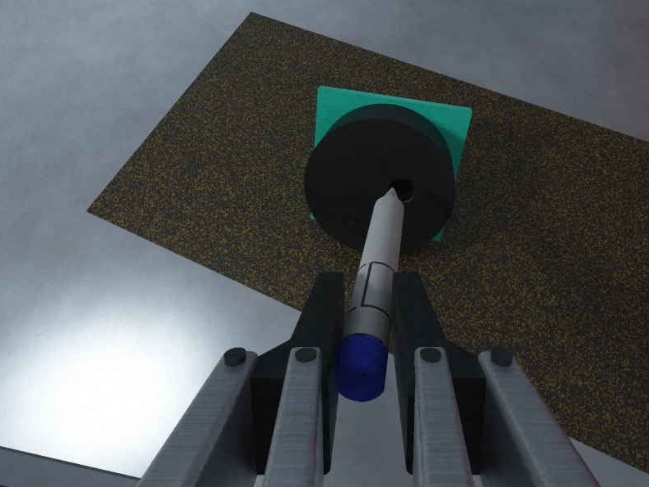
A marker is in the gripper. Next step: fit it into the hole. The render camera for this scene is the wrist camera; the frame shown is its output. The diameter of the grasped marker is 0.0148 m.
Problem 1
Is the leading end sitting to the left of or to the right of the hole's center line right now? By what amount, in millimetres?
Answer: 5.2 mm left

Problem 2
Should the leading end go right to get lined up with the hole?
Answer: yes

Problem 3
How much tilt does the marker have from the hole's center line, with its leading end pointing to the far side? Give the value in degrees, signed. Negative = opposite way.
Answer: -1

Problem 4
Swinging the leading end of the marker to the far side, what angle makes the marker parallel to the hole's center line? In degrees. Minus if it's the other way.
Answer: 1

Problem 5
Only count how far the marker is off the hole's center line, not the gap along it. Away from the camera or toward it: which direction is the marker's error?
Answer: Toward the camera.

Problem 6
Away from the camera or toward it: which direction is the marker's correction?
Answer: Away from the camera.
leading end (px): [392, 188]
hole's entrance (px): [401, 190]
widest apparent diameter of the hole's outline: 25 px
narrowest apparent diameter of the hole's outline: 23 px
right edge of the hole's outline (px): [414, 192]
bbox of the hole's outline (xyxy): [389, 179, 414, 202]
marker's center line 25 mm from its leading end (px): [388, 212]
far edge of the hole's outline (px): [399, 201]
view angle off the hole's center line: 27 deg
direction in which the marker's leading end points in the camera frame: [0.14, -0.46, 0.88]
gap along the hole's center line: 19.3 mm
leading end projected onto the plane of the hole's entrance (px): [395, 174]
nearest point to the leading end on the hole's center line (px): [399, 206]
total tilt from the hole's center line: 1 deg
